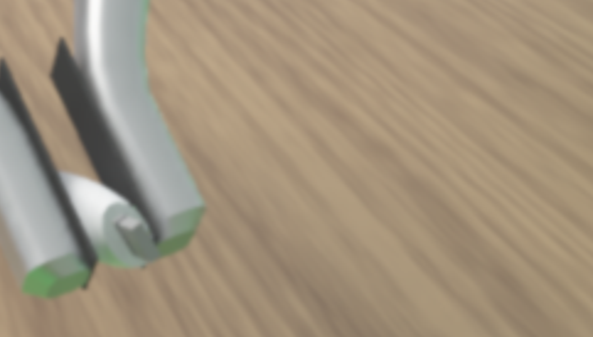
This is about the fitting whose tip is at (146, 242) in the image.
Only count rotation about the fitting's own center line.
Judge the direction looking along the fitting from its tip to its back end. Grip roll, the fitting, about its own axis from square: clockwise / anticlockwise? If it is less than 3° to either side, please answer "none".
anticlockwise
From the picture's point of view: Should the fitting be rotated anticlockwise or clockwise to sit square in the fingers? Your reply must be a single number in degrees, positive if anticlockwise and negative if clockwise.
-16
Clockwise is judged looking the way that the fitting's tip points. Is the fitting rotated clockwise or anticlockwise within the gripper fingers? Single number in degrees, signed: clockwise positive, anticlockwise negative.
+16
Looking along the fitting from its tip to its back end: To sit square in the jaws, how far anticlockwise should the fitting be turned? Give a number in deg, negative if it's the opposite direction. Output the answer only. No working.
-16
